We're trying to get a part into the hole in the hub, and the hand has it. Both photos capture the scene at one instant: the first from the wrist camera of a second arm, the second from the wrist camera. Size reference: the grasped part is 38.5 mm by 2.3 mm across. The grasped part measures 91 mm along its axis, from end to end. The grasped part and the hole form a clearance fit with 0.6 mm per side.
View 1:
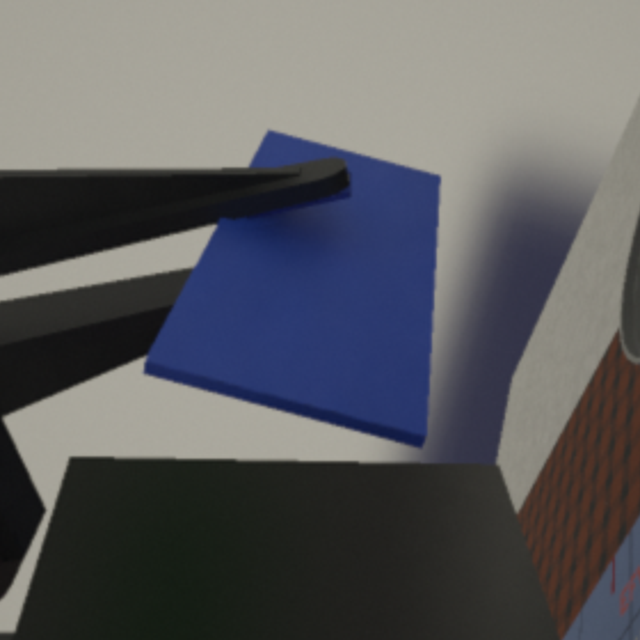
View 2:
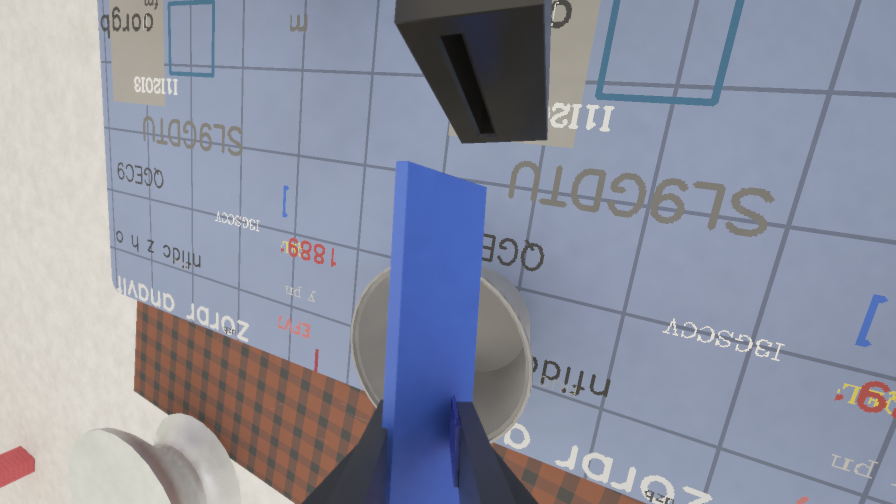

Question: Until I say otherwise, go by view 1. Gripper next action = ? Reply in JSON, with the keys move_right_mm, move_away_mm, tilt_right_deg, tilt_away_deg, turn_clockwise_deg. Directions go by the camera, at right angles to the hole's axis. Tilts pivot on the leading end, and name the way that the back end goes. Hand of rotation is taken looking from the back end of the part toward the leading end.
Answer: {"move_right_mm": -0.1, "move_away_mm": 3.8, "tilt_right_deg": -10, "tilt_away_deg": 2, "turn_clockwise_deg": 10}

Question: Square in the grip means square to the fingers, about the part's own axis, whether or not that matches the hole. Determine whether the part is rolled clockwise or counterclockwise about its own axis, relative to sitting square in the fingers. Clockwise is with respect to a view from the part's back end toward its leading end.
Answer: Counterclockwise
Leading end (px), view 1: (283, 405)
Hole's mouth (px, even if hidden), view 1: (285, 512)
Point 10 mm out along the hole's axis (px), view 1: (284, 460)
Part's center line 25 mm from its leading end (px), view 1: (310, 310)
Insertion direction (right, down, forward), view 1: [0.04, 0.48, -0.88]
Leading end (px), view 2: (450, 176)
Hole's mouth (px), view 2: (472, 97)
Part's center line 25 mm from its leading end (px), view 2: (443, 296)
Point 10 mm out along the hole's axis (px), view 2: (470, 143)
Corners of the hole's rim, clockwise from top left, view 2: (439, 38), (460, 36), (494, 135), (480, 136)
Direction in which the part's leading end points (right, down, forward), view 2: [0.06, -1.00, -0.07]
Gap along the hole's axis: 16.9 mm
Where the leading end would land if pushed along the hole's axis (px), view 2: (455, 98)
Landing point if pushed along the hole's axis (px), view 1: (285, 487)
